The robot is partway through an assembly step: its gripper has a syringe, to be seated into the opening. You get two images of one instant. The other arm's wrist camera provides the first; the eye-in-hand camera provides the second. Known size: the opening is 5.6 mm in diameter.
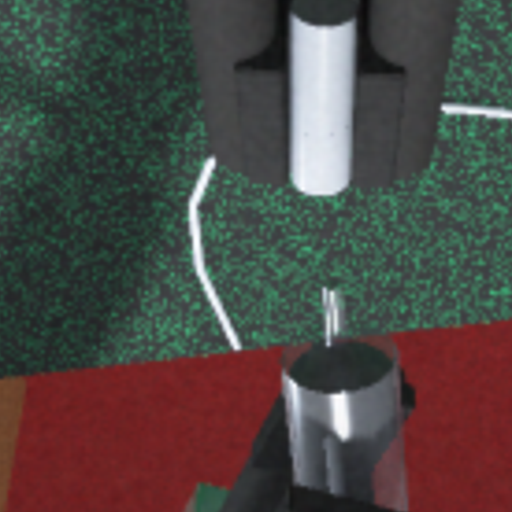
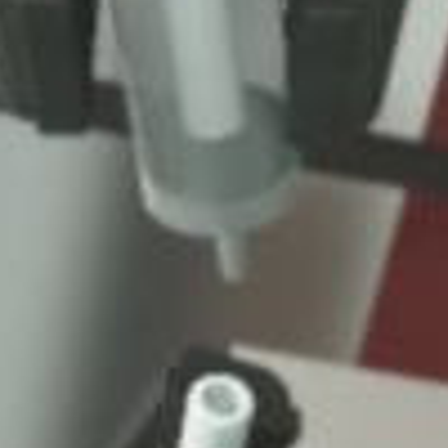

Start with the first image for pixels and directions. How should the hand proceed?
Swing the syringe's rear end 6 degrees to the left and 15 degrees further from the camera, pivoting on its tip. Move the syringe 2 mm to the left and 1 mm further from the camera. Then push it straight in.

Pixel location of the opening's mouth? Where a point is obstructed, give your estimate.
[321, 177]

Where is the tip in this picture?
[332, 285]

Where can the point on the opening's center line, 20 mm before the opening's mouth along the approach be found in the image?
[319, 269]

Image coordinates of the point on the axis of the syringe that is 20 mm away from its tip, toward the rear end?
[342, 386]

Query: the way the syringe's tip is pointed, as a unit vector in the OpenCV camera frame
[-0.07, -0.88, -0.47]

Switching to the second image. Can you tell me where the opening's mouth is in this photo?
[222, 399]

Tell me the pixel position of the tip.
[236, 272]

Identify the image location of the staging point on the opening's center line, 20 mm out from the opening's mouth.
[243, 298]

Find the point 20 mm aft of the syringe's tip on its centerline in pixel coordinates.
[217, 142]

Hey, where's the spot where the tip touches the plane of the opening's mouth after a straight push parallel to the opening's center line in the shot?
[214, 385]

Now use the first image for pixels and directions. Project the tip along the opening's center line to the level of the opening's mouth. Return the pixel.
[336, 183]
